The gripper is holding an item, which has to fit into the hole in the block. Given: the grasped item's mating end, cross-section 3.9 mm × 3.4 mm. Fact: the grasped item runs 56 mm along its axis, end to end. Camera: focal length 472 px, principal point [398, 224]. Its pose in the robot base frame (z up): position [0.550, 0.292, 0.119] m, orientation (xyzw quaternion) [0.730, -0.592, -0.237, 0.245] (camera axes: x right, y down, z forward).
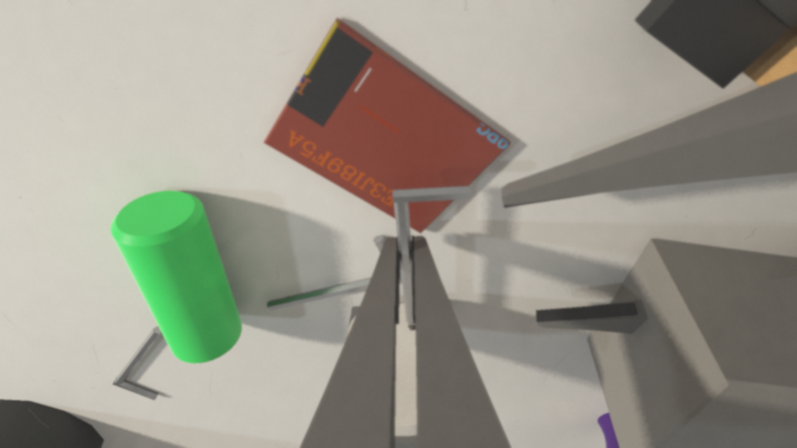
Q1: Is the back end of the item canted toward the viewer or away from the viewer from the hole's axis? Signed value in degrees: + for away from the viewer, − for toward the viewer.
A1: -1
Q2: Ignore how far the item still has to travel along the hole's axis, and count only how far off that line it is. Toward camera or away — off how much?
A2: 0.9 mm away from the camera.
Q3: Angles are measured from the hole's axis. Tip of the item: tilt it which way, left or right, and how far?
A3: 5° to the right
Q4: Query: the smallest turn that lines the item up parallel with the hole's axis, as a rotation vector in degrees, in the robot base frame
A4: [0, 0, 6]
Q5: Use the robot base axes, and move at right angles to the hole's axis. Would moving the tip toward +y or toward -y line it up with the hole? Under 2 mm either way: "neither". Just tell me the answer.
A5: neither
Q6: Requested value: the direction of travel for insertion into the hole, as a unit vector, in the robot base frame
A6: [-0.94, -0.35, 0.00]
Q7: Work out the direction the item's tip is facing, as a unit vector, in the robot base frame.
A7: [-0.97, -0.26, 0.00]
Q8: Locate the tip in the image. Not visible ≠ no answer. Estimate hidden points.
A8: [411, 321]
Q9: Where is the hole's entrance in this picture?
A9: [413, 325]
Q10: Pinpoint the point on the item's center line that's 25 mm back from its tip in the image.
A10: [407, 270]
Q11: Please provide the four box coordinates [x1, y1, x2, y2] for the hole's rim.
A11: [407, 321, 420, 330]
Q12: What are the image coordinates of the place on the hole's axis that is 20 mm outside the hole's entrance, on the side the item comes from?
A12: [404, 286]
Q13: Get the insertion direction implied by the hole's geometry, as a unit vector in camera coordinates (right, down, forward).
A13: [0.17, 0.76, 0.62]
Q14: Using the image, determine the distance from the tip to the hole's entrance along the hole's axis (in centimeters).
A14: 0.14
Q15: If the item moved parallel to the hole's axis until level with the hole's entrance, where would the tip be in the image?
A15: [412, 324]
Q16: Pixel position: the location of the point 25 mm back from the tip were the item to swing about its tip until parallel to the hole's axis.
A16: [399, 270]
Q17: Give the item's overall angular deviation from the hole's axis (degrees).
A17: 6
